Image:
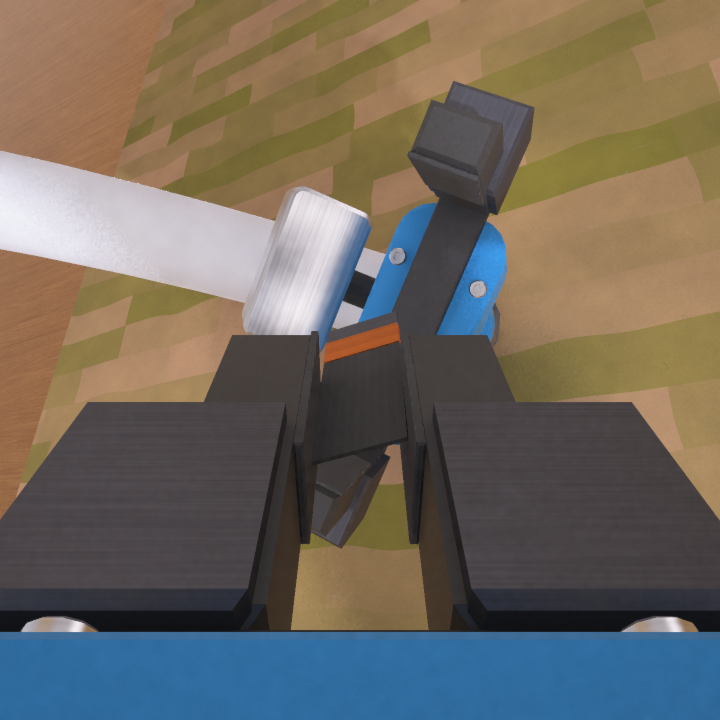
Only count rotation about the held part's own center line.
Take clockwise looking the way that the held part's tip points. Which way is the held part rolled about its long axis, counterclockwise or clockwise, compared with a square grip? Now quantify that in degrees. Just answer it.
20° counterclockwise

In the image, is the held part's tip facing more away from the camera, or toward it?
Away

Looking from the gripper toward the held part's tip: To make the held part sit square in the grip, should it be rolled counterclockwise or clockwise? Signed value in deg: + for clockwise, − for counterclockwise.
20

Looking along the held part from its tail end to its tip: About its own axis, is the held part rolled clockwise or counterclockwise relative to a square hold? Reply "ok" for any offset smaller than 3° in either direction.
Counterclockwise
